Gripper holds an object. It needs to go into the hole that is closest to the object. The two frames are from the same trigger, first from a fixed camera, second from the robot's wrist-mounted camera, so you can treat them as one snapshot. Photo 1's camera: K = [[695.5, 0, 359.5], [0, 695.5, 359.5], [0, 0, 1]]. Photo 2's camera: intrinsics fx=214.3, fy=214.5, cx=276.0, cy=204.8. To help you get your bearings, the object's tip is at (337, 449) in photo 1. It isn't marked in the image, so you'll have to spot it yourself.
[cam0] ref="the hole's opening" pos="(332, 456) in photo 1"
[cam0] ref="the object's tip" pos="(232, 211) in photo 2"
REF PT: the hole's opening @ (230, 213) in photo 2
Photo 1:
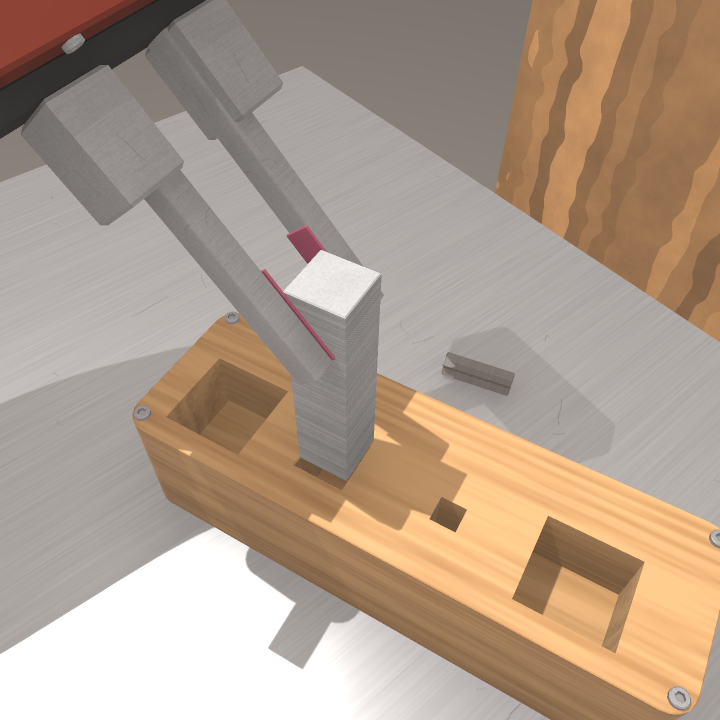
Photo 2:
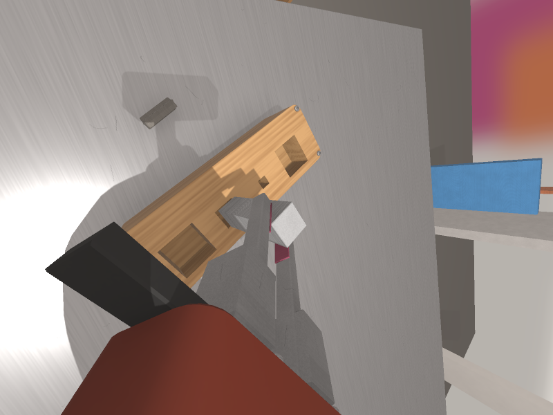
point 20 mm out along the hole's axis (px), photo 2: (239, 215)
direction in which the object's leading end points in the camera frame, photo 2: [-0.57, -0.07, 0.82]
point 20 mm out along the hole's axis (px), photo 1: (330, 424)
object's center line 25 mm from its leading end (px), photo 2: (245, 214)
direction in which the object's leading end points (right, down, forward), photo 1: [-0.01, 0.64, 0.77]
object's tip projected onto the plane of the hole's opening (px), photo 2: (230, 211)
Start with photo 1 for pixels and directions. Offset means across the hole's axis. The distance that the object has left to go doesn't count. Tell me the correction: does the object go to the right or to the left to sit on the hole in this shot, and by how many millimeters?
To the left, 1.9 millimeters
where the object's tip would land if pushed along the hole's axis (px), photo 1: (337, 455)
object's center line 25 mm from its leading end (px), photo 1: (335, 408)
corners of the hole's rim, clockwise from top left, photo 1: (323, 425), (368, 447), (341, 488), (294, 464)
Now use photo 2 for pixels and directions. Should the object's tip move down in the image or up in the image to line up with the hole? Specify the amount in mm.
1.9 mm down
